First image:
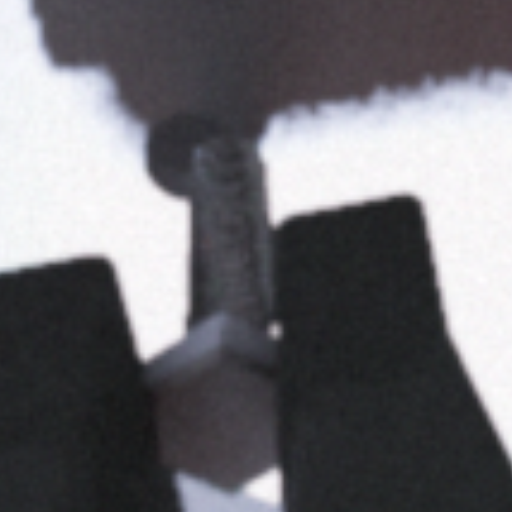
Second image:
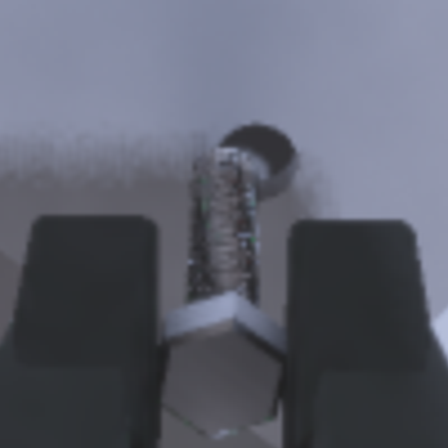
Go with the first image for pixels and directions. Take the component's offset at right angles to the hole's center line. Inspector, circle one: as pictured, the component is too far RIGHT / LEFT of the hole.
Right
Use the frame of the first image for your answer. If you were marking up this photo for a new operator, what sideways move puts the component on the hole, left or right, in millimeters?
Left, 2.8 mm
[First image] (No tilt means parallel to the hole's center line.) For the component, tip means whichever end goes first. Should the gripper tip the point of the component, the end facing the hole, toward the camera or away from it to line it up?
Toward the camera
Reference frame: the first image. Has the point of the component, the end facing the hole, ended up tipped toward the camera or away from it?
Away from it
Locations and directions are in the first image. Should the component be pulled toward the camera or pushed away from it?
pushed
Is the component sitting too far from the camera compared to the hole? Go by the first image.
No
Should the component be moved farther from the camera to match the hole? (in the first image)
Yes
